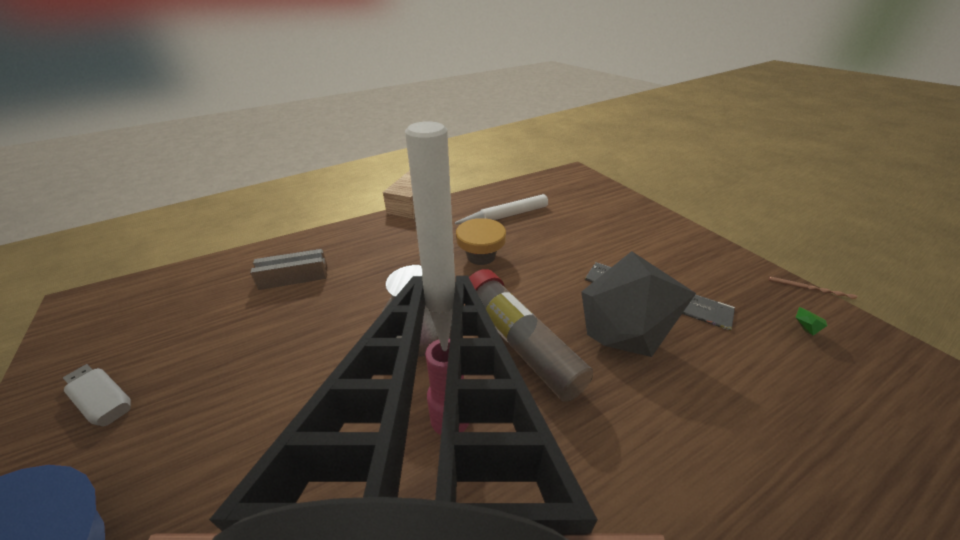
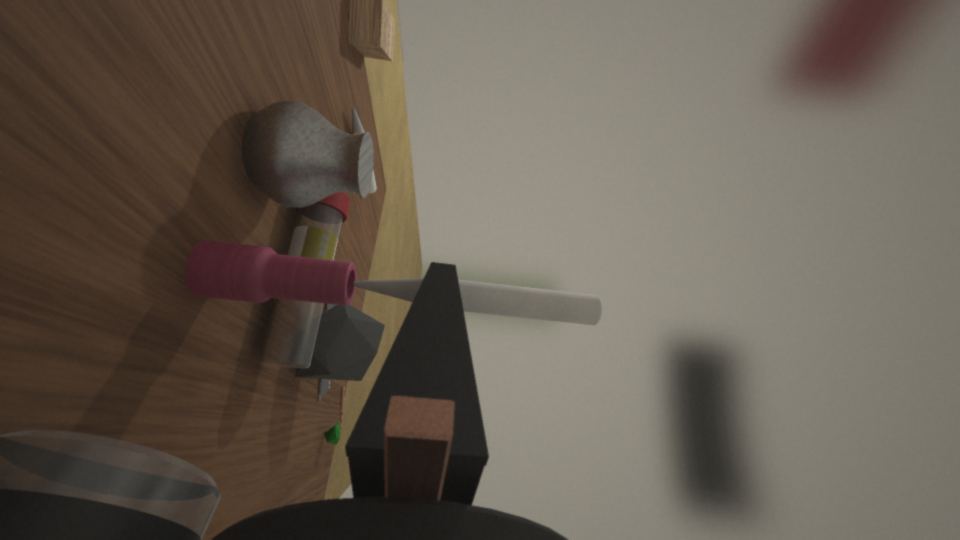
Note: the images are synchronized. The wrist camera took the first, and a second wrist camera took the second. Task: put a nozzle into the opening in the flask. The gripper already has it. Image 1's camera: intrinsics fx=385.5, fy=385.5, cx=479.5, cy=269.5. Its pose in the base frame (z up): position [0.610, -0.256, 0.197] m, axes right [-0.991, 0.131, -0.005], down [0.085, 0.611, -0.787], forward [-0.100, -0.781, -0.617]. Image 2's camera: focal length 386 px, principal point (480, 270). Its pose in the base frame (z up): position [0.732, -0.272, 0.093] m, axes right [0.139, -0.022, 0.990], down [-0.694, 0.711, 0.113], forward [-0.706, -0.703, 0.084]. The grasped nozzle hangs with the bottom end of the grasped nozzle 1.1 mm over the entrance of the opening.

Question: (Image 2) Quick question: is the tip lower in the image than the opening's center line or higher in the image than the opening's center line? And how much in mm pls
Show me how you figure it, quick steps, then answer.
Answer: Tip at (354, 283), opening at (351, 284)
Gap along the axis ≈ 1.1 mm
Pushed straight in, it lands at (351, 283)
Its miss has a component of 0.8 px up in the image
Scale that way ≈ 2.5 px/mm
Offset = 0.8 / 2.5 = 0.3 mm
Answer: 0.3 mm higher

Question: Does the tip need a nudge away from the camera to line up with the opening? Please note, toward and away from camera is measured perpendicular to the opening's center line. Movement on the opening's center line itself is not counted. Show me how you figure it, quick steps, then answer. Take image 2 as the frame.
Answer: Image 2: tip at (354, 283), opening at (351, 284)
Image 1: tip at (444, 348), opening at (444, 351)
Let g be the gap along the axis, d the offset away from image 2's camera, and s the offset downward in image 2
s ≈ -0.3 mm
In image 2 it looks 1.3 mm out along the axis: 0.97 g + 0.23 d = 1.3
In image 1 it looks 0.4 mm across the axis (right is positive): 0.77 d + 0.64 s = 0.4
Solving: g = 1.2 mm, d = 0.8 mm
Answer: no

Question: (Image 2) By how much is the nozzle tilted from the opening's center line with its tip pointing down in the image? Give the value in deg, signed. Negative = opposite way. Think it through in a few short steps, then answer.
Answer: Tip at (354, 283)
50 mm back along its center line: (477, 297)
If it were straight, that would be at (477, 297)
The difference has a component of 0.2 px down in the image
At about 2.42 px/mm, that's 0.2 / 2.42 = 0.1 mm
Its back end leans asin(0.1 / 50) = 0° that way
Answer: 0

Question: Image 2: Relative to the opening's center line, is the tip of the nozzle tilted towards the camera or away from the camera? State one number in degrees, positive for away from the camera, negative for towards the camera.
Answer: 0
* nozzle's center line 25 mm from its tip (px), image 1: (441, 310)
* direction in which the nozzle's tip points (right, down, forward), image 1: [0.00, 0.79, 0.61]
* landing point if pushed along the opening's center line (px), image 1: (444, 350)

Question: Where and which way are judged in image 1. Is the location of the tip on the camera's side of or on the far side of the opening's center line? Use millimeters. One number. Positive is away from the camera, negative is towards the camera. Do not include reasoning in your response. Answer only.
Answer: 0.7
